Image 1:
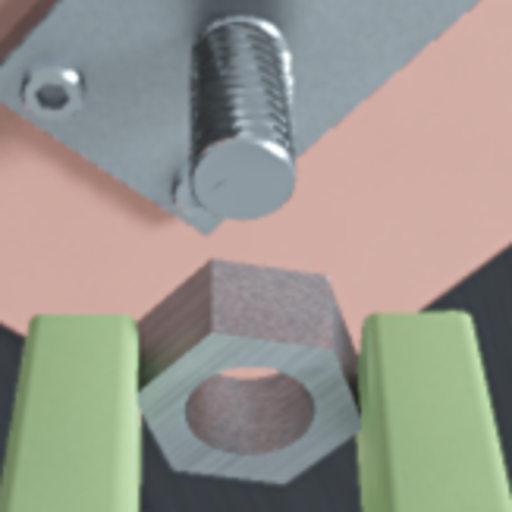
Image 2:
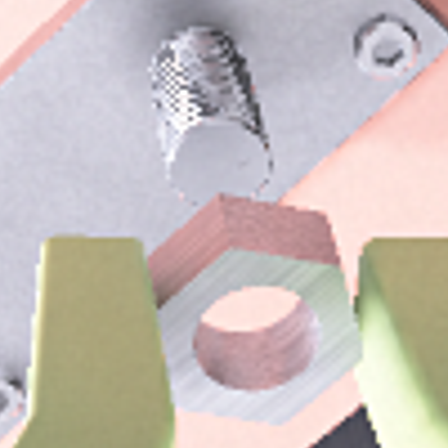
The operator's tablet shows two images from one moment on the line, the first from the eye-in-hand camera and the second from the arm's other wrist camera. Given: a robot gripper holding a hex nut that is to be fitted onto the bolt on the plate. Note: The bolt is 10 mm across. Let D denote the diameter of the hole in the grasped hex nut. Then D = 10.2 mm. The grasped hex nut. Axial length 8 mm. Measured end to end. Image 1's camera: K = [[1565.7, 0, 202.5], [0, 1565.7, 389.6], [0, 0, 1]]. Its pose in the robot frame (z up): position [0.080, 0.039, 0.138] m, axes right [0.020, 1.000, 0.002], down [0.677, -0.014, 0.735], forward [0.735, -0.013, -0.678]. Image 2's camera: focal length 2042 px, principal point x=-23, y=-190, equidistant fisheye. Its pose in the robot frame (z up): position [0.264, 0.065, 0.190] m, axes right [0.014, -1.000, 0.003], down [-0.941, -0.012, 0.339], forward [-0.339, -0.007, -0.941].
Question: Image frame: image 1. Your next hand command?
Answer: It's lined up and straight, so push it straight on.
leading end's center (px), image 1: x=247, y=335
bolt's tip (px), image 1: x=243, y=182
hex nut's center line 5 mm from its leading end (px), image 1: x=248, y=379
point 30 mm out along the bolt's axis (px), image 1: x=250, y=433
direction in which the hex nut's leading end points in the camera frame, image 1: [0.00, -0.73, 0.68]
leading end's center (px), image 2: x=245, y=281
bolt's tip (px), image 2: x=219, y=166
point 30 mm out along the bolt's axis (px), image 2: x=260, y=354
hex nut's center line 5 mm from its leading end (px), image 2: x=252, y=315
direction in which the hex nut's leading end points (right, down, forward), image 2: [0.00, -0.35, 0.94]
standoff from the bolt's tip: 19.3 mm
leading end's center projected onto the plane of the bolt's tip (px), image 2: x=219, y=166
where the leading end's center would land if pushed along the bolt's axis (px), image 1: x=243, y=182
